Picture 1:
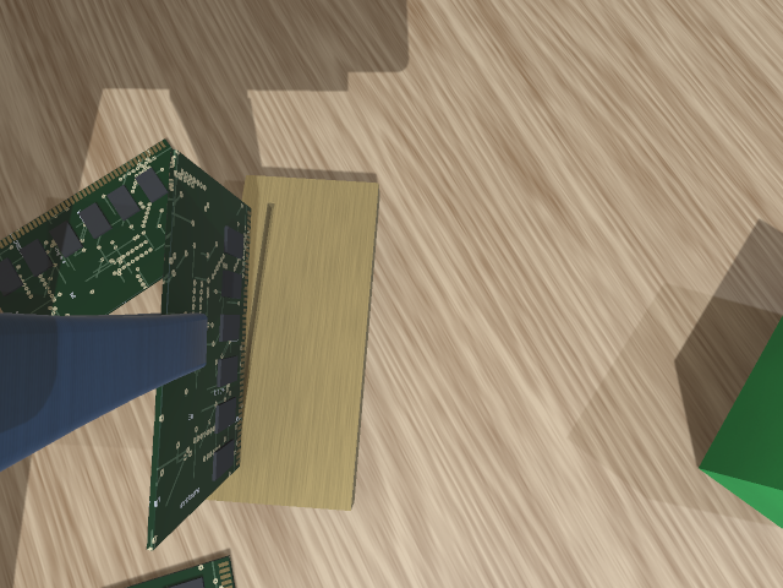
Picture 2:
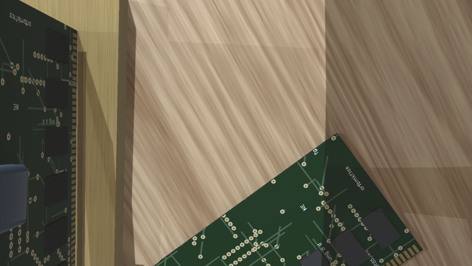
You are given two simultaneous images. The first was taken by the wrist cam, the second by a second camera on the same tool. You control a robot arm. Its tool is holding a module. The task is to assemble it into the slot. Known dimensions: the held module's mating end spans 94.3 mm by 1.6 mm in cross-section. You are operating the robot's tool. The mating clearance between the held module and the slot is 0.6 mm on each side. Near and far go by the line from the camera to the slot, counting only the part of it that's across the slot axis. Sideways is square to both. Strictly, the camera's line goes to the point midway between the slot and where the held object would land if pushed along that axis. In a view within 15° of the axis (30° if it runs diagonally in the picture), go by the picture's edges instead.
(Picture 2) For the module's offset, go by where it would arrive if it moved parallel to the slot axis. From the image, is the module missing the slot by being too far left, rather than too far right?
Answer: No
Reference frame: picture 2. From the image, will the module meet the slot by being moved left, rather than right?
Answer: Yes
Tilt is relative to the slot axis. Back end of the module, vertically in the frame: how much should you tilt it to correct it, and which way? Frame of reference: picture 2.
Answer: 9°, down
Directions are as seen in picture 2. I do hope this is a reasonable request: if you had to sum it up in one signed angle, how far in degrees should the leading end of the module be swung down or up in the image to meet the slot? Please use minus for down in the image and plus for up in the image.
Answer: +9°
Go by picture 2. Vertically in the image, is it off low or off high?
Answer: High
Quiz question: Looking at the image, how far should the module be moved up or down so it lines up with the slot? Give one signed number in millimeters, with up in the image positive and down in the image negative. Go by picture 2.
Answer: -8 mm
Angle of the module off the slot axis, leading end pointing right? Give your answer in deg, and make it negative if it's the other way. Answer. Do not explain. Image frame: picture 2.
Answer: +1
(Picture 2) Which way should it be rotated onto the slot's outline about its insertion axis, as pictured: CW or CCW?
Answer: CW
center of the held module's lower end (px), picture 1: (243, 334)
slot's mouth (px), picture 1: (254, 315)
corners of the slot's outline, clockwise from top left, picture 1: (267, 205), (273, 205), (239, 441), (231, 441)
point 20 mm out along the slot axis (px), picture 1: (235, 306)
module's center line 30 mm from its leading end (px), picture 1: (209, 337)
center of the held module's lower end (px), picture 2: (73, 172)
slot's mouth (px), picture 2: (80, 188)
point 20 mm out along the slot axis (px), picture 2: (59, 207)
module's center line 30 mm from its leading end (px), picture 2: (33, 184)
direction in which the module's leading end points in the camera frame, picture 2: [0.03, -0.02, 1.00]
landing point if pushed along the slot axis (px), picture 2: (81, 166)
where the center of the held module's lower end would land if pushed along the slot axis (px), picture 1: (250, 336)
